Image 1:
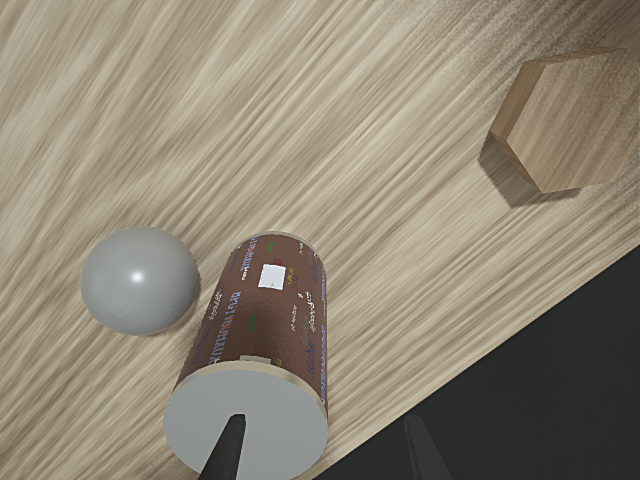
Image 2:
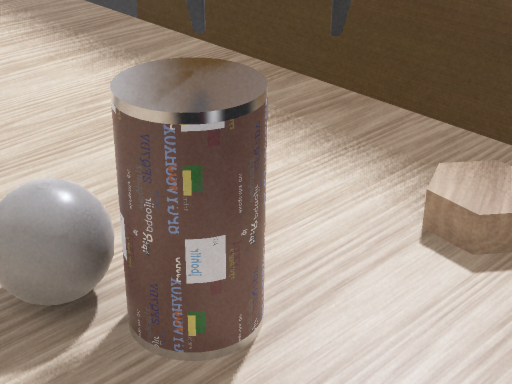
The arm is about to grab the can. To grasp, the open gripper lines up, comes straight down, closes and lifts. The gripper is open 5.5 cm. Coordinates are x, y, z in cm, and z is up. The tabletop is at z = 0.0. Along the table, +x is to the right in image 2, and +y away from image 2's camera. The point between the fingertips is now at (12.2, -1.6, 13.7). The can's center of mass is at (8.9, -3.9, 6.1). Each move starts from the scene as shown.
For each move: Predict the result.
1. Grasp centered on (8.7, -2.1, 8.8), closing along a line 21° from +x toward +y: A finger hits the can on the way in.
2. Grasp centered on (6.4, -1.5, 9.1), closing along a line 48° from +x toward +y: It slips out as the fingers close.
